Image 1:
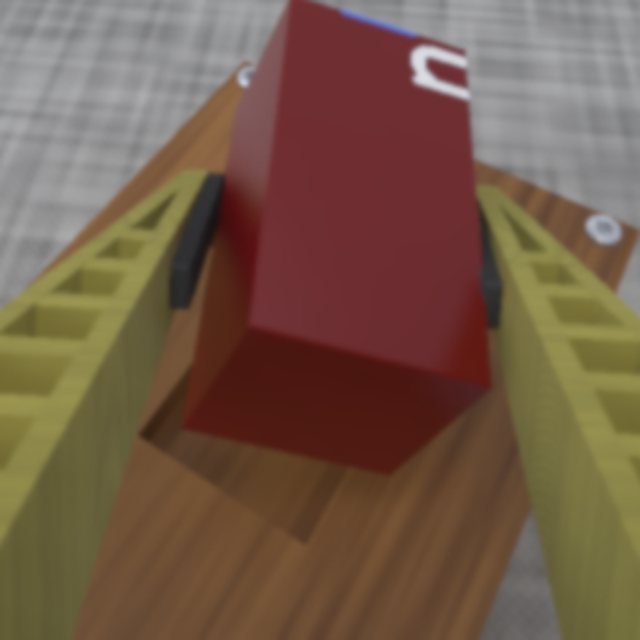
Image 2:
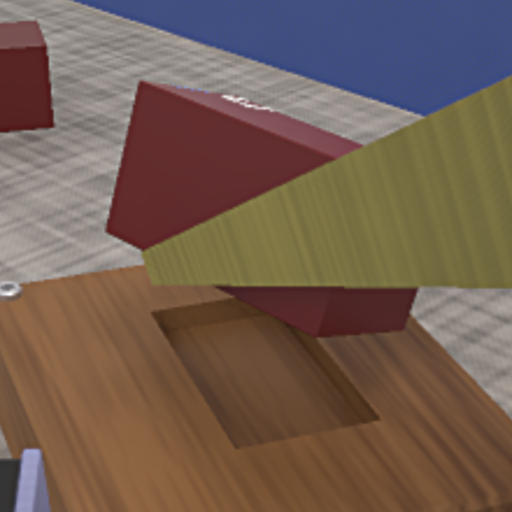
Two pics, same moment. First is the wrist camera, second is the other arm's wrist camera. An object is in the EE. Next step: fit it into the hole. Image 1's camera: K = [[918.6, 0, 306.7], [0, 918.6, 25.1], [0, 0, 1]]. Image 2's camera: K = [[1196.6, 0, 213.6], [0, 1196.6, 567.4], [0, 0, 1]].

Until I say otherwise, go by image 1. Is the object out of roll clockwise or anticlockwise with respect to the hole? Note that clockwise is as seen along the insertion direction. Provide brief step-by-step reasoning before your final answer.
Across its bottom, its midline runs from (211, 247) to (390, 294)
Matched to the hole, that would run from (228, 212) to (380, 331)
So it's rolled about 27° anticlockwise
So: Anticlockwise

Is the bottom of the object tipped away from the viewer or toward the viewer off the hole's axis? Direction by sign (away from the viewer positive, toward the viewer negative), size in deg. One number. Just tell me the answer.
3

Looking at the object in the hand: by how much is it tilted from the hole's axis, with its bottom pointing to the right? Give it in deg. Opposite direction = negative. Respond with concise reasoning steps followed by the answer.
Bottom at (302, 271)
20 mm back along its center line: (356, 192)
If it were straight, that would be at (303, 178)
The difference has a component of 53.8 px to the right
At about 7.93 px/mm, that's 53.8 / 7.93 = 6.8 mm
Its rear end leans asin(6.8 / 20) = 20° that way, so its bottom points to the left
So: -20

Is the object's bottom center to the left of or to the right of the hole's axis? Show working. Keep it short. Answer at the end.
Bottom at (302, 271), hole at (315, 339)
Gap along the axis ≈ 17.4 mm
Pushed straight in, it lands at (302, 337)
Its miss has a component of 12.7 px to the left
Scale that way ≈ 6.55 px/mm
Offset = 12.7 / 6.55 = 1.9 mm
So: Left
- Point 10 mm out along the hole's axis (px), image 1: (315, 302)
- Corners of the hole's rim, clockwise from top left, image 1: (321, 189), (466, 258), (305, 545), (137, 435)
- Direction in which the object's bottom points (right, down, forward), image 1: [-0.34, 0.67, 0.66]
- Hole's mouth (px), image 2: (258, 362)
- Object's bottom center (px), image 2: (252, 281)
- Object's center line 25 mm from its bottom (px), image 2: (292, 140)
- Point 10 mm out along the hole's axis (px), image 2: (259, 315)
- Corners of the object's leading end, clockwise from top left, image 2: (104, 232), (200, 235), (403, 331), (316, 338)
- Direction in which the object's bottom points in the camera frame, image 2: [-0.26, 0.86, 0.44]
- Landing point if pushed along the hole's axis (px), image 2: (250, 365)

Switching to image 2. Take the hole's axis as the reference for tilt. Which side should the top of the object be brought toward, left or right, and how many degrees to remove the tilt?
Left, 15°
